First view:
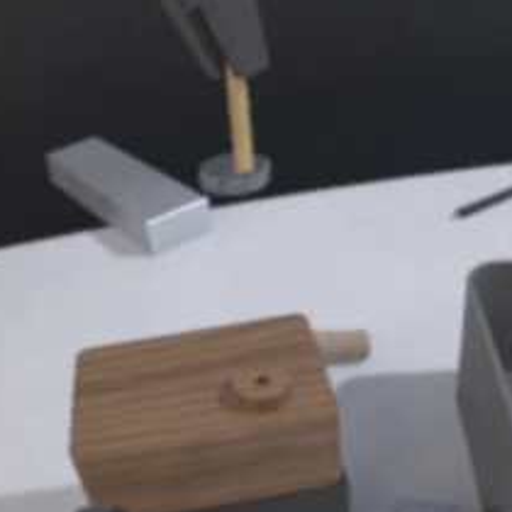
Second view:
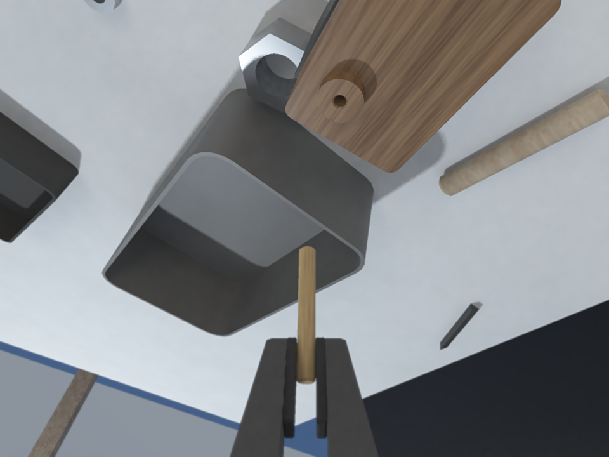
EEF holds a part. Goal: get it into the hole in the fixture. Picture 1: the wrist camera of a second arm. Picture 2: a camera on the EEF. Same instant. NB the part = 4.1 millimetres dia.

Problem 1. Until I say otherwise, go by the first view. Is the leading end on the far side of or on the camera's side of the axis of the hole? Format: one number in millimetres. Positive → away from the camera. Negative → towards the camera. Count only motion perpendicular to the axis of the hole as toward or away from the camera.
2.5
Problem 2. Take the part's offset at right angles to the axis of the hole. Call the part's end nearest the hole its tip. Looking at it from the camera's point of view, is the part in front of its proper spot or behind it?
behind
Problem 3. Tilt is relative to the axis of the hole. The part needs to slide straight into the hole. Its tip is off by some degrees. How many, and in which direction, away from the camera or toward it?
13 degrees, toward the camera.
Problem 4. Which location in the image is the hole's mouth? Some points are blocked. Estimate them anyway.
[261, 379]
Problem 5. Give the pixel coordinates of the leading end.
[244, 171]
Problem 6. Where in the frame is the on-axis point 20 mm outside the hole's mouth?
[254, 324]
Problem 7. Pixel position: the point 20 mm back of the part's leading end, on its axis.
[237, 90]
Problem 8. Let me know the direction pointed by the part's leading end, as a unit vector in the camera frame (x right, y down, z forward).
[0.07, 0.91, 0.40]
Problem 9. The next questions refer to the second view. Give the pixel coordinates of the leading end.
[307, 249]
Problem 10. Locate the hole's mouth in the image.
[339, 101]
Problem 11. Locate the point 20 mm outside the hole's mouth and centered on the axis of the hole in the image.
[331, 135]
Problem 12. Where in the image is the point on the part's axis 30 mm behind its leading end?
[306, 371]
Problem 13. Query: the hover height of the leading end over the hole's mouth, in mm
64.9 mm
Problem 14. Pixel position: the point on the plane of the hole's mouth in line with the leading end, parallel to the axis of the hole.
[342, 109]
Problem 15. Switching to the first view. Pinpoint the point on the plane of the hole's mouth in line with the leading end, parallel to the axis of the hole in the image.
[267, 373]
